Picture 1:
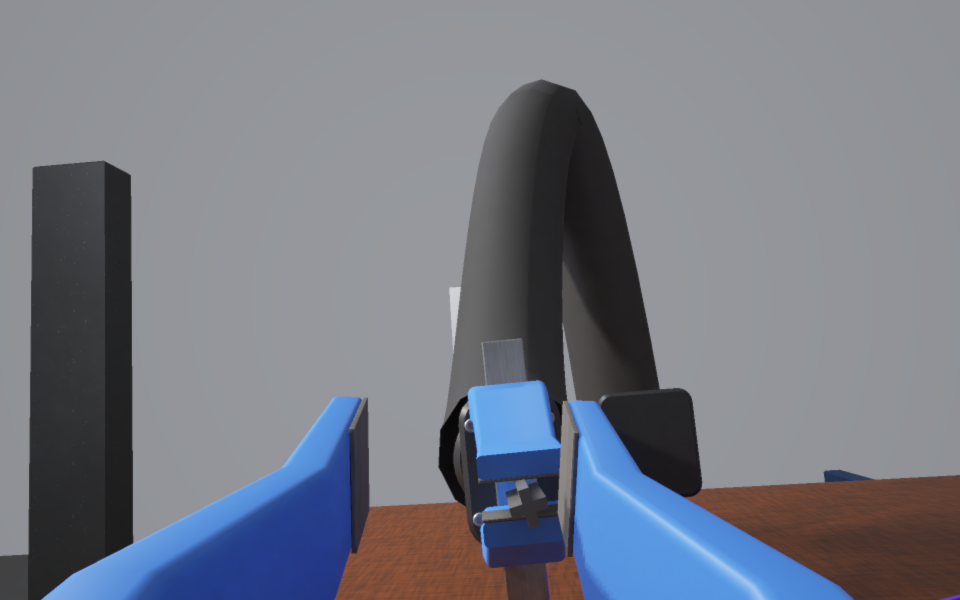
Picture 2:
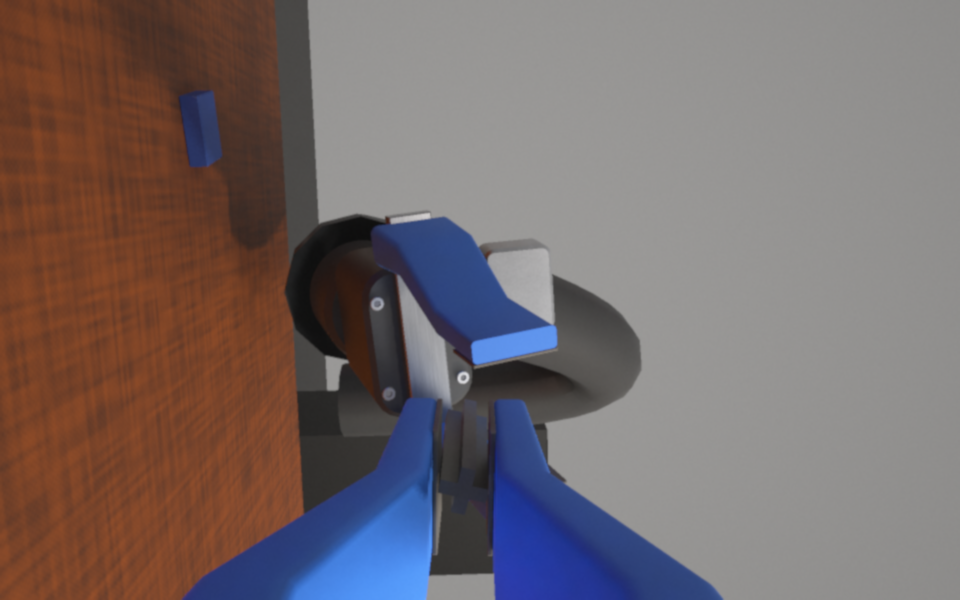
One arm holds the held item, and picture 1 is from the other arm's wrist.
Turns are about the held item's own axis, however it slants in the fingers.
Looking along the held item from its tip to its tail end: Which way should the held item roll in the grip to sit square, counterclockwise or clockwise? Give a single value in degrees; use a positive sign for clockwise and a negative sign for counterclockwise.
12

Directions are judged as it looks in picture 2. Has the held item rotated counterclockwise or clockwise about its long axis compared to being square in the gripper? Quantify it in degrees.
Clockwise, 12°
